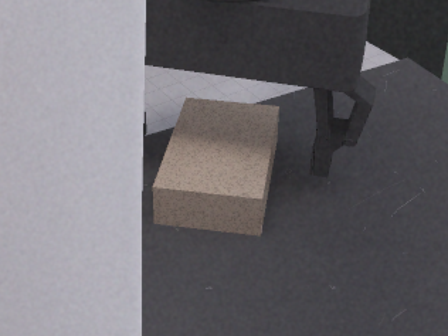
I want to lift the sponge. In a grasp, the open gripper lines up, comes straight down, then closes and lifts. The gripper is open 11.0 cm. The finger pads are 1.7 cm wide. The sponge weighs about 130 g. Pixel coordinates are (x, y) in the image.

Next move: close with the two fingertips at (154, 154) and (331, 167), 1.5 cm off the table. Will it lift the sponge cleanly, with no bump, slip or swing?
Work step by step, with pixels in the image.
Way in: clear.
The fingers overlap it by 1.2 cm from their tips.
Width at the pads: 6.2 cm
Once gripped, the pads press on it head-on.
Weight: about 130 g
Center of mass: (220, 161), 0.1 cm horizontally from the middle of where it's gripped
The pads can hold that.
Answer: Yes
